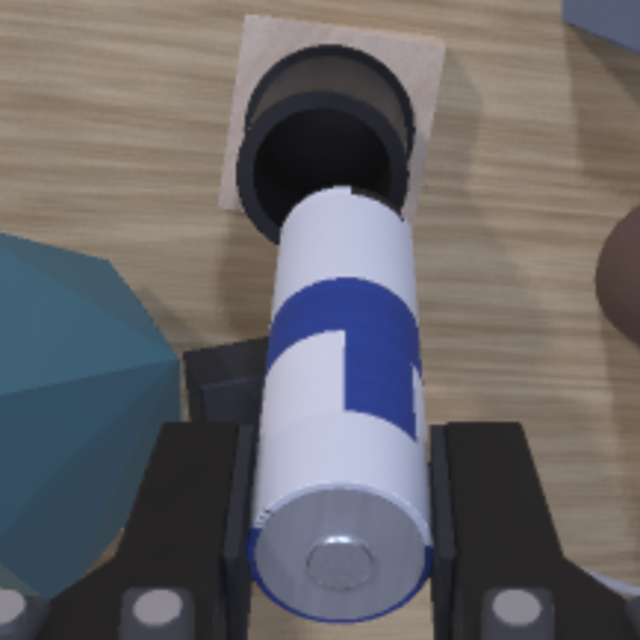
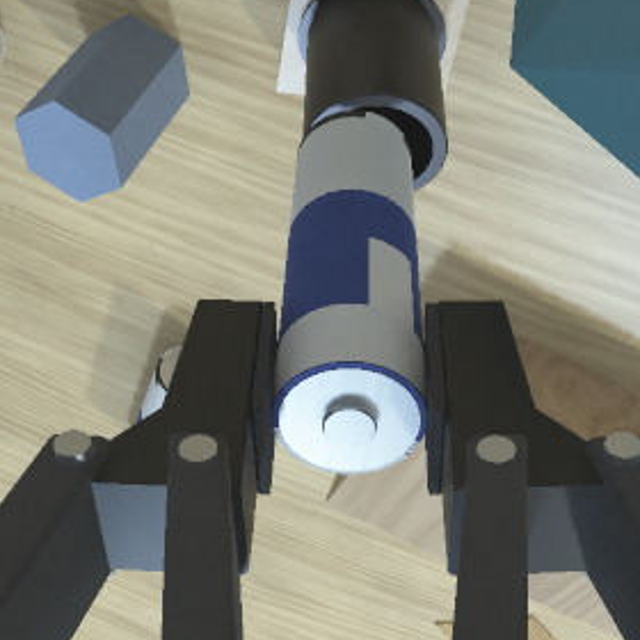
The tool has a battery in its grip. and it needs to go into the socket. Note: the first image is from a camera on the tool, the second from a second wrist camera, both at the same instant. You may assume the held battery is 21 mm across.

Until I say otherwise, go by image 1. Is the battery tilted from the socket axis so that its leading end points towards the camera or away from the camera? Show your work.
Leading end at (346, 244)
50 mm back along its center line: (342, 443)
If it were straight, that would be at (337, 364)
The difference has a component of 81.9 px away from the camera
At about 7.55 px/mm, that's 81.9 / 7.55 = 10.8 mm
Its tail end leans asin(10.8 / 50) = 12° that way, so its leading end points towards the camera
Final answer: Towards
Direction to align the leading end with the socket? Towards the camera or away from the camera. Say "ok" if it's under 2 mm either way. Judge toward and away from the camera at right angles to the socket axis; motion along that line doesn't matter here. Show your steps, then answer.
Image 1: leading end at (346, 244), socket at (322, 176)
Image 2: leading end at (354, 159), socket at (375, 150)
Let g be the gap along the axis, d the offset away from image 1's camera, and s the offset to the right in image 1
s ≈ 5.1 mm
In image 1 it looks 10.1 mm out along the axis: 0.25 g + 0.97 d - 0.05 s = 10.1
In image 2 it looks 1.6 mm out along the axis: 0.67 g - 0.73 d - 0.1 s = 1.6
Solving: g = 11.5 mm, d = 7.7 mm
Final answer: Towards
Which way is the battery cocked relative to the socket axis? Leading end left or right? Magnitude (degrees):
Left, 2°
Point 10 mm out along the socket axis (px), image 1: (319, 191)
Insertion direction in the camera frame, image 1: [0.01, -0.24, 0.97]
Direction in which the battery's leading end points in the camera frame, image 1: [0.00, -0.45, 0.89]
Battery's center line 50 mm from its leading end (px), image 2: (351, 329)
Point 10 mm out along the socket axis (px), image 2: (376, 185)
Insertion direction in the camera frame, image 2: [-0.01, -0.64, 0.77]
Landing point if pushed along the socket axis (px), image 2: (353, 118)
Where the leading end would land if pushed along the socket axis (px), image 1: (347, 224)
